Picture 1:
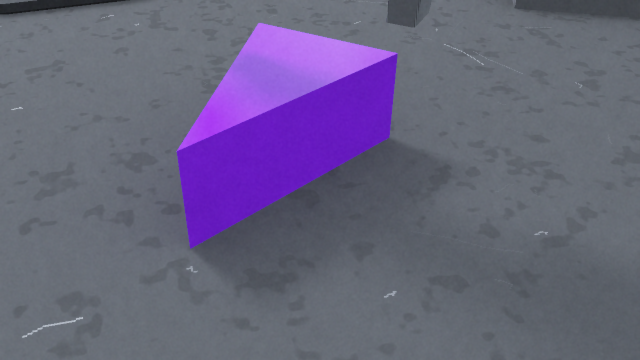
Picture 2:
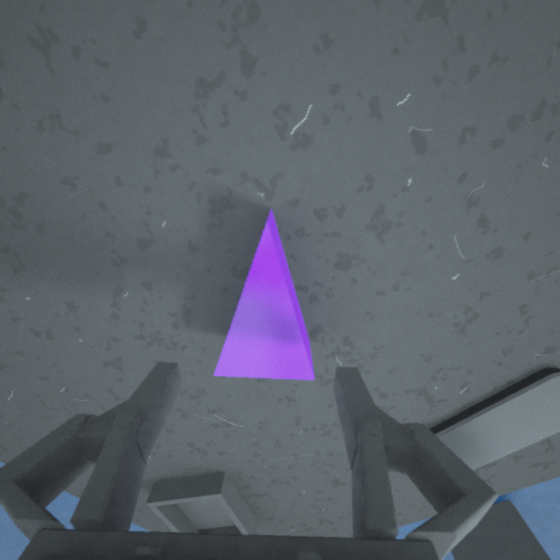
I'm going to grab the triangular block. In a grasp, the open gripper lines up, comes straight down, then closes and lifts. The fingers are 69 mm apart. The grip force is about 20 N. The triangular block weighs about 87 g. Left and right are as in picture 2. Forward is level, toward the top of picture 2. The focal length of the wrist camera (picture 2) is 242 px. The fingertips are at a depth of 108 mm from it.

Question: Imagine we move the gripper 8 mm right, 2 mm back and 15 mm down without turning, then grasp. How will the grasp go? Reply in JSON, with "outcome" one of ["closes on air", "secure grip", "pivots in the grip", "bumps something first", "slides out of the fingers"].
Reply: {"outcome": "closes on air"}

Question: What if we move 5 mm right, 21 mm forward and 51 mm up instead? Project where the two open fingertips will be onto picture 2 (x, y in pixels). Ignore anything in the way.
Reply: (97, 487) and (413, 496)

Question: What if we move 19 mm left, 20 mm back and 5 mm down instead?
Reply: (153, 395) and (290, 399)

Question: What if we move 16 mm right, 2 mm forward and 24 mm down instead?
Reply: (226, 337) and (355, 341)

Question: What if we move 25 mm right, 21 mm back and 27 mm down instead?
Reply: (247, 366) and (365, 369)
